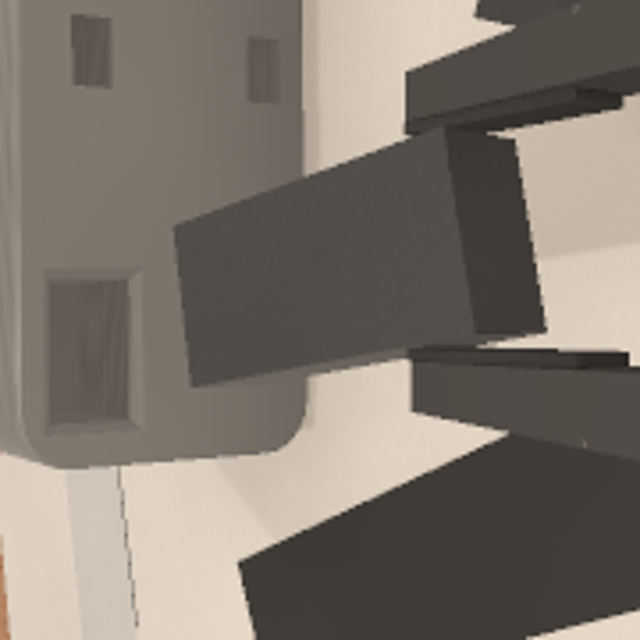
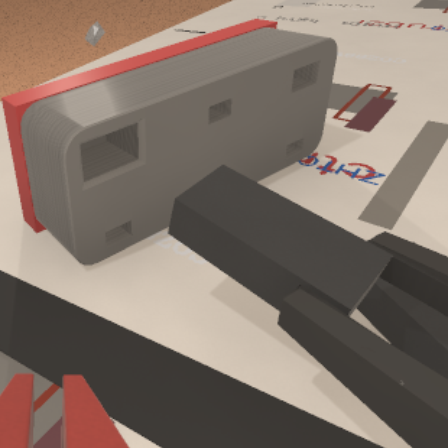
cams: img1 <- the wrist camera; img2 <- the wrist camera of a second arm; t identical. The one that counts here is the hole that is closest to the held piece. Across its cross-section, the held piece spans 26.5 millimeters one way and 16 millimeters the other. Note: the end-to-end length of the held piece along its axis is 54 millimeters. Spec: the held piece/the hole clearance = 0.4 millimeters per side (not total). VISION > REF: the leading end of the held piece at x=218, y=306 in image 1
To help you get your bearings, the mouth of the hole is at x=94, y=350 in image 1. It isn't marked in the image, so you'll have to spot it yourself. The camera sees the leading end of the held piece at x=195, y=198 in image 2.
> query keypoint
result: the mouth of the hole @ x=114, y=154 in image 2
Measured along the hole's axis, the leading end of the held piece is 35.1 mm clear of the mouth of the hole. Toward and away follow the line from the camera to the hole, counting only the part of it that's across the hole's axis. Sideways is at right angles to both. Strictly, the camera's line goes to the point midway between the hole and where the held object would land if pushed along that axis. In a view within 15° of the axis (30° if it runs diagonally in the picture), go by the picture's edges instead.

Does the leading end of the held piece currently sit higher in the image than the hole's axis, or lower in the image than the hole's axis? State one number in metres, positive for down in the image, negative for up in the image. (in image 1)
-0.0083

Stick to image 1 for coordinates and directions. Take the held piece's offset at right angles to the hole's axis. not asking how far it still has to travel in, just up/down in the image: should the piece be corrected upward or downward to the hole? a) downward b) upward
a

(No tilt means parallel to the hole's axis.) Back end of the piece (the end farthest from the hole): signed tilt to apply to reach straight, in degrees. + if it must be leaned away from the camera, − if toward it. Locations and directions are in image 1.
-10.4°

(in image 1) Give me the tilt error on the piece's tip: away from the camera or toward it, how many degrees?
Toward the camera, 10.4°
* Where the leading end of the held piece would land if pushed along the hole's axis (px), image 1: x=121, y=308
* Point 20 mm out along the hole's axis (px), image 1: x=144, y=353
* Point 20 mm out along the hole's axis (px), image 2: x=147, y=174

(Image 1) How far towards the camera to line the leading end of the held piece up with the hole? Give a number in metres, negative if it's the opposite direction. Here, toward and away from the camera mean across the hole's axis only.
0.0056
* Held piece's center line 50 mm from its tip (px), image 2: x=347, y=291
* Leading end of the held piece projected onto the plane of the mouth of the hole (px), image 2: x=131, y=160
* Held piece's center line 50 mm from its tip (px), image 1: x=472, y=237
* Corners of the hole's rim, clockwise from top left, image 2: x=82, y=146, x=141, y=123, x=142, y=161, x=86, y=184
